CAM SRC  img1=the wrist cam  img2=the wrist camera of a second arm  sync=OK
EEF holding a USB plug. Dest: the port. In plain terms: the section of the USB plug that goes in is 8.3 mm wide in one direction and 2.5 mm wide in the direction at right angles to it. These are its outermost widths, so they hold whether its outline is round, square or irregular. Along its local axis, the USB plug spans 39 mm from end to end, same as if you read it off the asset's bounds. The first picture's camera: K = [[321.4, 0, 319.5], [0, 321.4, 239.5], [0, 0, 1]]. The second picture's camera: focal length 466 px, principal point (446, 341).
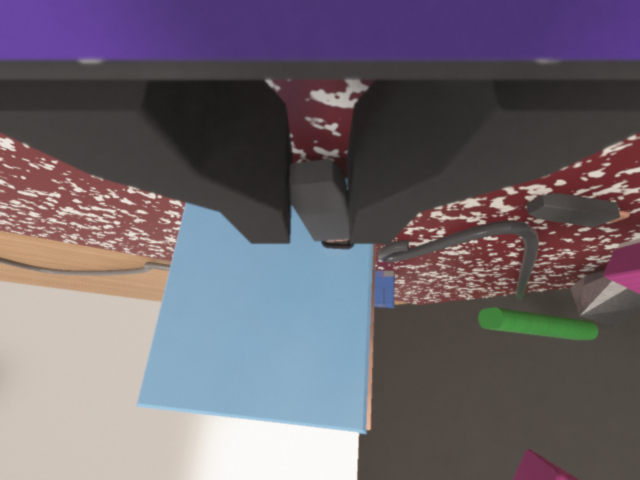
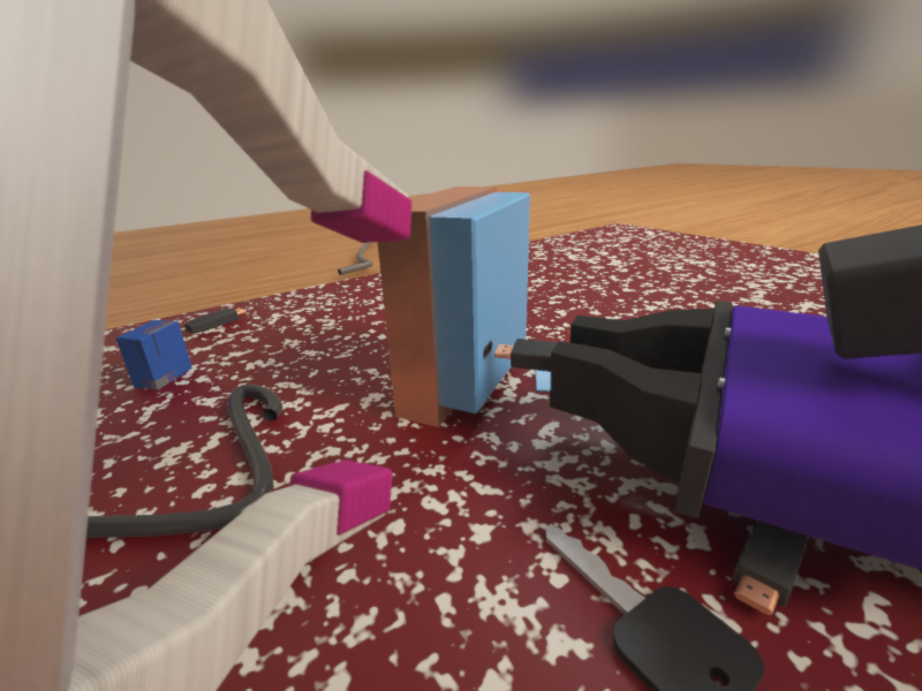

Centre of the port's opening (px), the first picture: (337, 241)
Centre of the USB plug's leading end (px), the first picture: (337, 237)
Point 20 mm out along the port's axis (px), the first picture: (335, 217)
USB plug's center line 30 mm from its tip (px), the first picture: (319, 193)
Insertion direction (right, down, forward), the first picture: [0.08, 0.33, 0.94]
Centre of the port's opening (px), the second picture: (487, 349)
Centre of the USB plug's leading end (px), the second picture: (496, 350)
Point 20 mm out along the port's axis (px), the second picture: (535, 357)
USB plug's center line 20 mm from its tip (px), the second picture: (546, 356)
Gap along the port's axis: 3.8 mm
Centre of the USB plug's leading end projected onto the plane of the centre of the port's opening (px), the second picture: (487, 349)
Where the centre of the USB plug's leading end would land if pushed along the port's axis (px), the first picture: (337, 241)
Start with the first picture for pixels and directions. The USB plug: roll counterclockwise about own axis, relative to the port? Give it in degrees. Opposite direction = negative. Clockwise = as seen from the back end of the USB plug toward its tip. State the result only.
+5
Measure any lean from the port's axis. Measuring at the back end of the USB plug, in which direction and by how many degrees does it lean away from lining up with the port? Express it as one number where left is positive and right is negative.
+6°
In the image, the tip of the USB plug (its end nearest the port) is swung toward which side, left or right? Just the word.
right
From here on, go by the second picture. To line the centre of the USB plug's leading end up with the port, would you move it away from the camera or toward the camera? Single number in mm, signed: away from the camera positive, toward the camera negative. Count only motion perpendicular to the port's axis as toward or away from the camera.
-0.1
